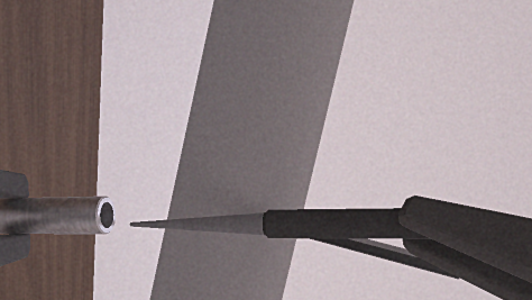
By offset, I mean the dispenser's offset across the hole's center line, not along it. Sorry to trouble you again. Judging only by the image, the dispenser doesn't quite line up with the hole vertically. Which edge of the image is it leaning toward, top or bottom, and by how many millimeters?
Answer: Bottom, 2.7 mm
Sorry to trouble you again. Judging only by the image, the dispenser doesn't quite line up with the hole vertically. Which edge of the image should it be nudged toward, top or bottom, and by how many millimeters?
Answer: Top, 2.7 mm
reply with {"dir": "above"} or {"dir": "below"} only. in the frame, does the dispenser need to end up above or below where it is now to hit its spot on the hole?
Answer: {"dir": "above"}
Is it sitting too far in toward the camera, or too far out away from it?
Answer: Too far out away from it
